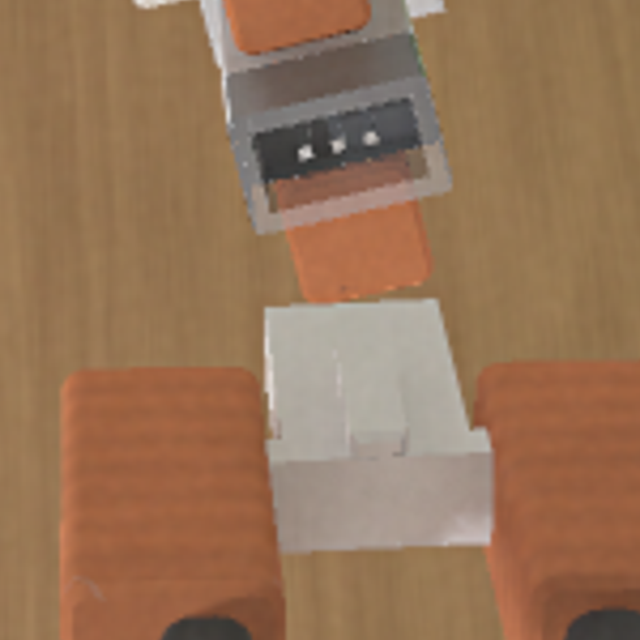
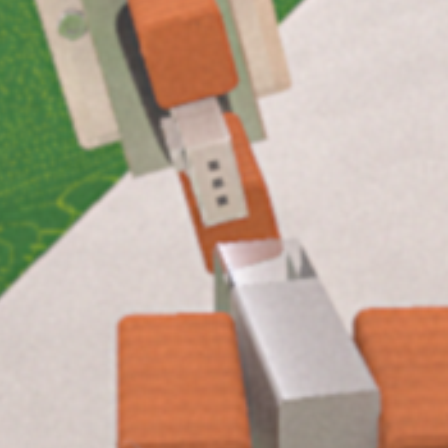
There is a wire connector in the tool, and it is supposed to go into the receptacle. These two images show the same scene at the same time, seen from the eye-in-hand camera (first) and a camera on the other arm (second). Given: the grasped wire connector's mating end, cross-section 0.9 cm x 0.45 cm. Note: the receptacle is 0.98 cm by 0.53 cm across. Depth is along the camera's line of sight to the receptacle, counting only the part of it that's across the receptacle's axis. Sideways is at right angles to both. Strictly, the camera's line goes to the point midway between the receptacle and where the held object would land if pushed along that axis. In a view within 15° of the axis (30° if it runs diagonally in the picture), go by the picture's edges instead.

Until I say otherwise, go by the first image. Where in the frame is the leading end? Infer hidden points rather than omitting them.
[350, 338]

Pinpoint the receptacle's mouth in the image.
[340, 155]

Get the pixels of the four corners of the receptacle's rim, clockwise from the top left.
[249, 134], [410, 96], [430, 176], [270, 213]

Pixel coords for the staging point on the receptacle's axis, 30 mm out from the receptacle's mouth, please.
[386, 399]

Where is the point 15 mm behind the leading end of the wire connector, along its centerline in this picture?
[380, 498]

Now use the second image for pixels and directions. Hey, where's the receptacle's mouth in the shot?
[256, 303]

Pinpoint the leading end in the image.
[218, 183]

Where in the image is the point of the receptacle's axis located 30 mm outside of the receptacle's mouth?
[192, 158]

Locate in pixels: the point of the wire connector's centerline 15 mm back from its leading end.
[197, 122]

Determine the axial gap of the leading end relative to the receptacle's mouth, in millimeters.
21 mm

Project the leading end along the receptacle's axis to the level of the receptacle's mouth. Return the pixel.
[266, 289]

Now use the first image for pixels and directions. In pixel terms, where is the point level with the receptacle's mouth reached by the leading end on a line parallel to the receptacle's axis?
[322, 173]

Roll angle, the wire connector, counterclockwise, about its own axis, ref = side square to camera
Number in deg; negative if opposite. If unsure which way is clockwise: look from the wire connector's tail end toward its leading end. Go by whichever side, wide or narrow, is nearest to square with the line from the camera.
-8

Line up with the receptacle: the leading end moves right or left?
Right

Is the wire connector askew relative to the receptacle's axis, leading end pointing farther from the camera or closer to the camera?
Closer

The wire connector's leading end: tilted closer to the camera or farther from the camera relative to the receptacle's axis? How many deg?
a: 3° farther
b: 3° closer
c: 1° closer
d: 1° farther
b

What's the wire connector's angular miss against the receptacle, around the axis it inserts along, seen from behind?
12 degrees clockwise

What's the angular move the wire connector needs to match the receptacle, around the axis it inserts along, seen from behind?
12 degrees counterclockwise
